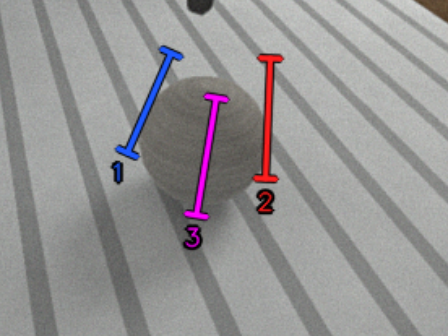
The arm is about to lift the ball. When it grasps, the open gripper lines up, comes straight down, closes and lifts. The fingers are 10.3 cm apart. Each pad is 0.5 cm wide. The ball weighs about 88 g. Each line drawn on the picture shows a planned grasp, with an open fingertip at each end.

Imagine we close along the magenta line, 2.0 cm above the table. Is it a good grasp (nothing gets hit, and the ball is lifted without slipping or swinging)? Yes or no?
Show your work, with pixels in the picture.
Open fingertips: [196, 215] and [216, 97]
Way in: clear.
The fingers overlap it by 4.5 cm from their tips.
Width at the pads: 6.4 cm
Once gripped, the pads press on it head-on.
Weight: about 88 g
Center of mass: [203, 140], 0.2 cm horizontally from the middle of where it's gripped
The pads can hold that.
Answer: Yes
